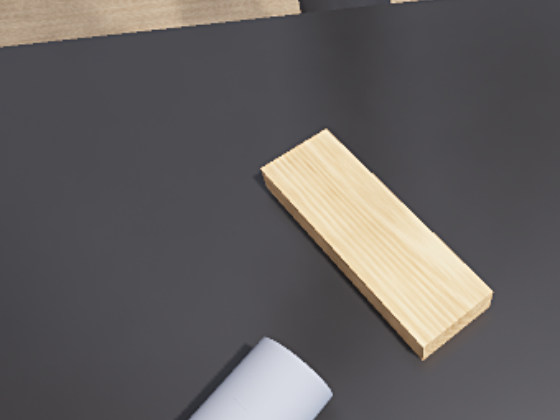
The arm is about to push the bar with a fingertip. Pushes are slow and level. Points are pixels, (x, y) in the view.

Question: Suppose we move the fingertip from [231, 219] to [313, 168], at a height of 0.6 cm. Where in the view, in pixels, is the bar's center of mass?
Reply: [370, 235]

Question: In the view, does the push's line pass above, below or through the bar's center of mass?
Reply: Above it

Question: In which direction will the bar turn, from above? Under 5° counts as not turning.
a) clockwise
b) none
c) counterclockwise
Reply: a
